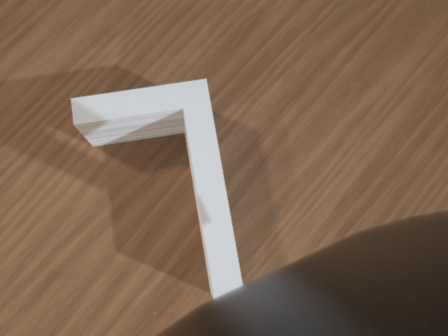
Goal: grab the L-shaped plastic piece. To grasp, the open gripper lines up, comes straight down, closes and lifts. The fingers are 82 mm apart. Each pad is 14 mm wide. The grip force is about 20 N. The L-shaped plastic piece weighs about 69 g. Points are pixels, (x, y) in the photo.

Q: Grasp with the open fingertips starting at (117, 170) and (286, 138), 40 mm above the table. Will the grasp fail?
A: Yes.
